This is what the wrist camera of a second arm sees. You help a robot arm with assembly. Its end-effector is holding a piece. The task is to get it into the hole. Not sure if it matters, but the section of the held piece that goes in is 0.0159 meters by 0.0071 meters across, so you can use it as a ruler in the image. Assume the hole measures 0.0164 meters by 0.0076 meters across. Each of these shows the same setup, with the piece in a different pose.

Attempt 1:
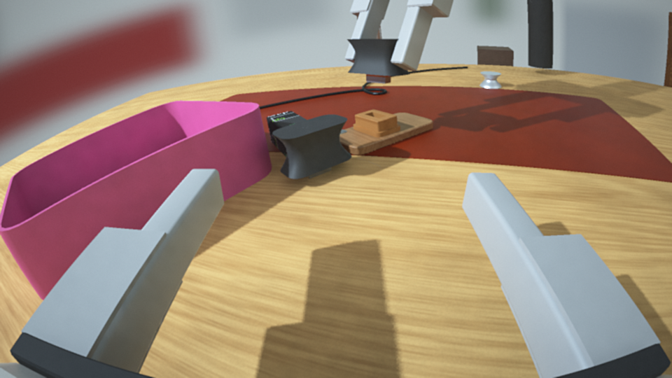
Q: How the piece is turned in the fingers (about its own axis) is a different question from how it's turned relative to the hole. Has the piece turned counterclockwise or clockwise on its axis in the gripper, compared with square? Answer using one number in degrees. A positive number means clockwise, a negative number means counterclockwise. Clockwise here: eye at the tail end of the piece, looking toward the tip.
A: -15
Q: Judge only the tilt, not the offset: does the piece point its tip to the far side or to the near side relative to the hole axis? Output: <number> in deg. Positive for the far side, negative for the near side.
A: -3
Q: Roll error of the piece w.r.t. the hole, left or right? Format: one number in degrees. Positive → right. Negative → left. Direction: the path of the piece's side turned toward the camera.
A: 15
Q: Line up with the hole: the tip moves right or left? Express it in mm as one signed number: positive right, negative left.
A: -4
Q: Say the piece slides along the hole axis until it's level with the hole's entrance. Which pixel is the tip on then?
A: [381, 116]
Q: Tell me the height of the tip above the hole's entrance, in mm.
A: 25

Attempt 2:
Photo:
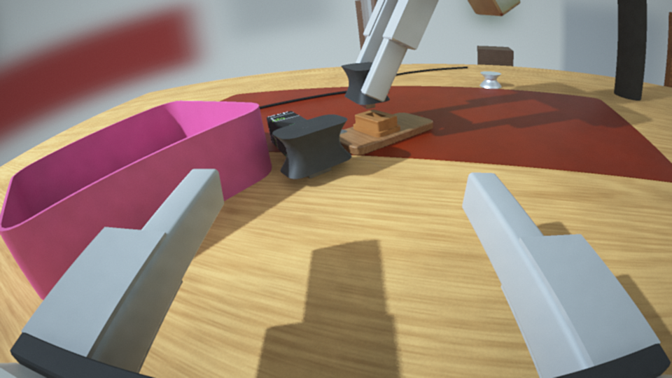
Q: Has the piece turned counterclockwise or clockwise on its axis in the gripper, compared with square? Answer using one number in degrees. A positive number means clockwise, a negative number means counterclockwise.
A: -9
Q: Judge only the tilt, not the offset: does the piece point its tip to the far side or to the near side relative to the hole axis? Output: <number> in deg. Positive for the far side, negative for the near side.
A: 0
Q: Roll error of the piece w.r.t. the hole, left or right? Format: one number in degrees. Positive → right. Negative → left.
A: -17
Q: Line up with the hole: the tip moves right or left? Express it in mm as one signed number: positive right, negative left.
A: 6
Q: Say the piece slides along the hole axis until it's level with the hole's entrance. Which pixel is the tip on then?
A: [367, 113]
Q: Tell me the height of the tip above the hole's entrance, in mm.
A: 6

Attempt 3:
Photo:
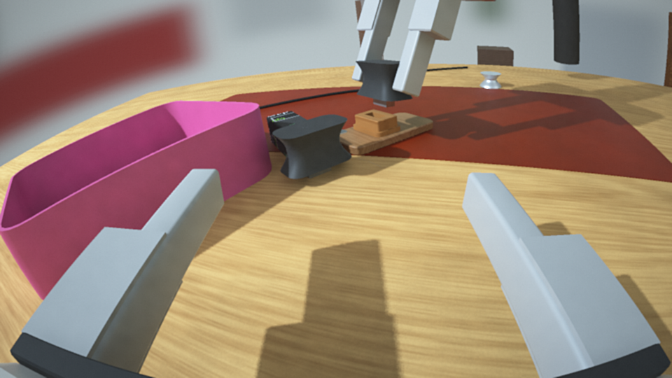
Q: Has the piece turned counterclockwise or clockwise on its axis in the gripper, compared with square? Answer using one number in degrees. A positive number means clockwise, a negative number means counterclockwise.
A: -1
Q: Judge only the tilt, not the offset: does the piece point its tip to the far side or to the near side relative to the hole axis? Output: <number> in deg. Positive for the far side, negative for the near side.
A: -3
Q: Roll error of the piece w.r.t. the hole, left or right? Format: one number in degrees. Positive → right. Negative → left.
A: -5
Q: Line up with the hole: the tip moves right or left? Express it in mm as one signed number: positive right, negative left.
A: -7
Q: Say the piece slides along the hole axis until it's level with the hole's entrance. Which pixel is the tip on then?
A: [384, 118]
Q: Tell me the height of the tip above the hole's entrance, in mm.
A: 10

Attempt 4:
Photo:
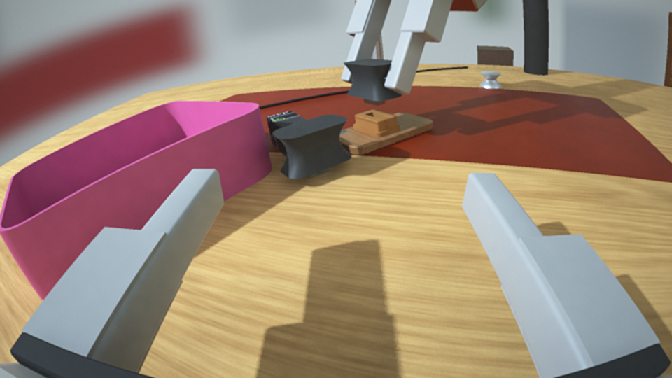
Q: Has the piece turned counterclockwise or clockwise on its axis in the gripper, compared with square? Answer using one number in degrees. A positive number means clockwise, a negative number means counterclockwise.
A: 0
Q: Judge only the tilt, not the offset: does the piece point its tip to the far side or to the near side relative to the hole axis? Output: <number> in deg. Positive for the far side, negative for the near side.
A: 0
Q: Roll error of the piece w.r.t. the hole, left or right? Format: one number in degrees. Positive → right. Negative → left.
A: 0
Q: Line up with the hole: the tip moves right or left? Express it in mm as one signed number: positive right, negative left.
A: 0
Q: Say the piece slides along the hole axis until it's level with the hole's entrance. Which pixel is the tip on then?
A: [375, 115]
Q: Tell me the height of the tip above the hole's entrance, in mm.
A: 9

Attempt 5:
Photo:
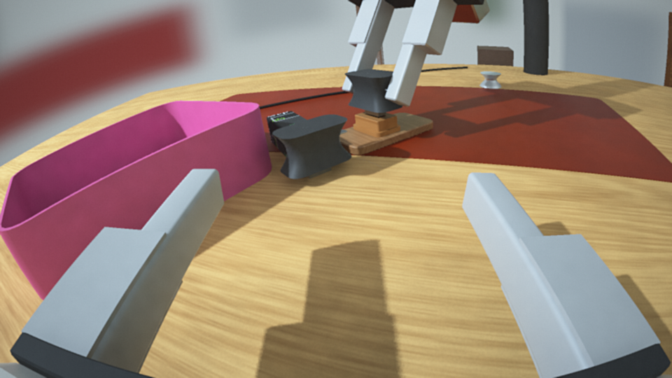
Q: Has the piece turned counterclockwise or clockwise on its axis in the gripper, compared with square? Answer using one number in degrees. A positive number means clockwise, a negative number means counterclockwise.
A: 0
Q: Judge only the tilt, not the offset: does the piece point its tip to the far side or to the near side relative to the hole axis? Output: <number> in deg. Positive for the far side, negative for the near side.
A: 0
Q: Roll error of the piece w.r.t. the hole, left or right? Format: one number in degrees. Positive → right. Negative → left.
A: 0
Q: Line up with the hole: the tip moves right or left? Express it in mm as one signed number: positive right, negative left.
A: 0
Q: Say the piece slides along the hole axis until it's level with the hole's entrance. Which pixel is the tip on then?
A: [375, 115]
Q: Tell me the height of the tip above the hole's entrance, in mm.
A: 1

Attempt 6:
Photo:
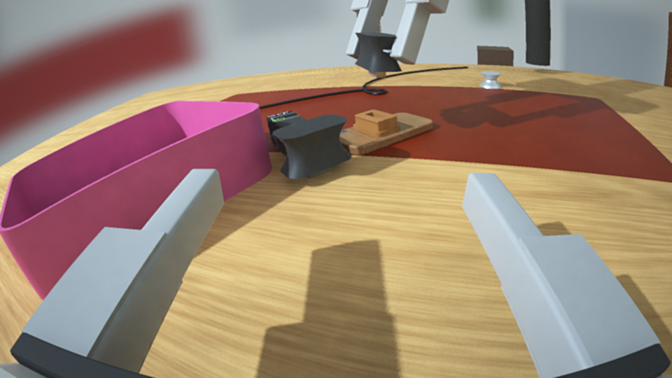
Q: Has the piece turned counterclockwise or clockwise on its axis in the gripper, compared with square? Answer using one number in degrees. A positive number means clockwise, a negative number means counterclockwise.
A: 18
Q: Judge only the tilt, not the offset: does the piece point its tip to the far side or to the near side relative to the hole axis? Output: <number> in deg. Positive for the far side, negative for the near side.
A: 1
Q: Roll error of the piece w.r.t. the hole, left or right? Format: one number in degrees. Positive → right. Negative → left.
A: -18
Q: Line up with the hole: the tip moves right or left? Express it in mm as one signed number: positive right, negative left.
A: -4
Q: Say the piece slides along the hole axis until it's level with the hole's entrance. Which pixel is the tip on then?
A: [380, 112]
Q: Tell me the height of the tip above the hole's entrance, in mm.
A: 28
